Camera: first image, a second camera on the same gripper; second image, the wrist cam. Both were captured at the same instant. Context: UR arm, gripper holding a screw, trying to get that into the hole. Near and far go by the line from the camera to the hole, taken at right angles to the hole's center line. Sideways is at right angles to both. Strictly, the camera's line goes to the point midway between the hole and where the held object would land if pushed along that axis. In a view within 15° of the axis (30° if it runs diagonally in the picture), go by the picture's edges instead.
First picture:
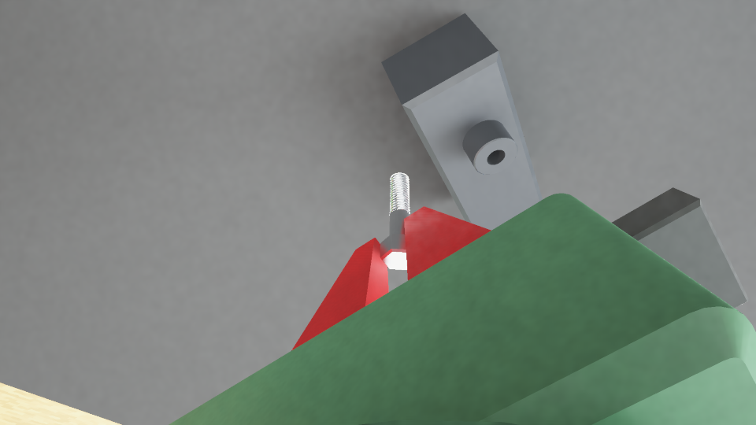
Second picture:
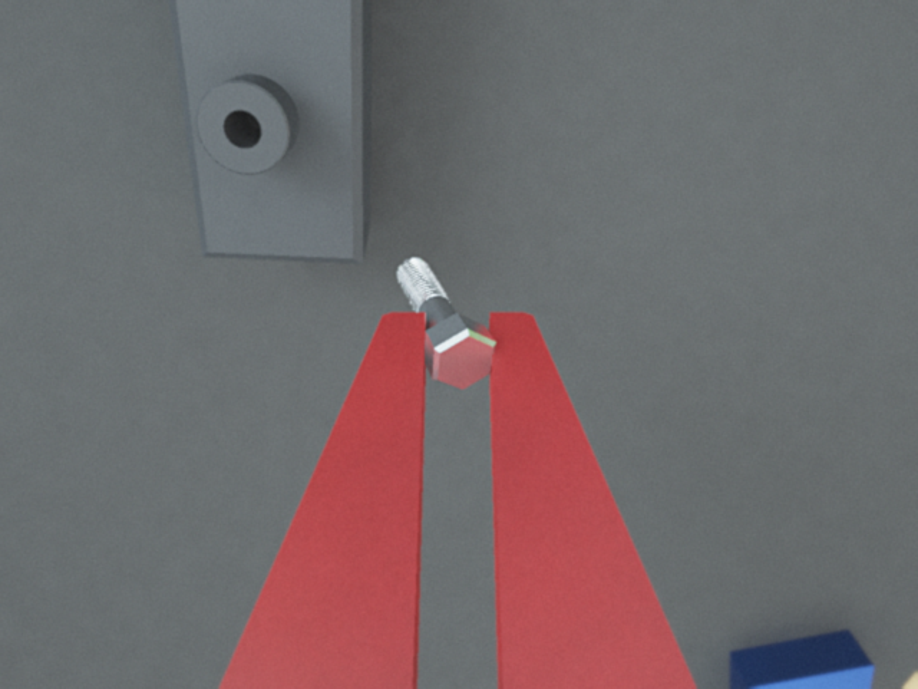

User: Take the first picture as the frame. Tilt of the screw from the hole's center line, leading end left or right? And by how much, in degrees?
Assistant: right, 14.6°
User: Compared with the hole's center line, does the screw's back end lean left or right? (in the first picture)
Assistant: left
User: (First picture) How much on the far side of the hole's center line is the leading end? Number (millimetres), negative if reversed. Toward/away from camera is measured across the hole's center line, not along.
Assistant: -22.3
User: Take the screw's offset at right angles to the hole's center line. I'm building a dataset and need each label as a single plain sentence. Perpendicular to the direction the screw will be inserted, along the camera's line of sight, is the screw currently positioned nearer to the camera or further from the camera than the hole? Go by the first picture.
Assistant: It is positioned nearer to the camera.
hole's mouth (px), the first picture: (496, 157)
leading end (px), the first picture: (399, 178)
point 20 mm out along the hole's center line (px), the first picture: (521, 196)
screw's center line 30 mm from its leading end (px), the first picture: (399, 258)
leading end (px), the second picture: (412, 272)
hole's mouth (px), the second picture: (242, 129)
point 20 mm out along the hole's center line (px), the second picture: (210, 153)
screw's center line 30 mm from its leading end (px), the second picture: (463, 360)
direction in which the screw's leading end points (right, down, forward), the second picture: [-0.31, -0.52, 0.80]
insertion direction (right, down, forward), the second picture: [-0.06, -0.48, 0.88]
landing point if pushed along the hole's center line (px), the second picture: (412, 254)
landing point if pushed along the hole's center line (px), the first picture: (392, 159)
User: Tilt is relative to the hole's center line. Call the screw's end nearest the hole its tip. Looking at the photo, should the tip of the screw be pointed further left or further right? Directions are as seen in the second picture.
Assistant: It should be pointed further right.
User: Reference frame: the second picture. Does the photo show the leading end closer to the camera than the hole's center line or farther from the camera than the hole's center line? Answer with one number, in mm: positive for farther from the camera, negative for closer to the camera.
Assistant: 7.8
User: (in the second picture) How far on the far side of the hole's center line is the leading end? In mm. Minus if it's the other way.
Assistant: 7.8
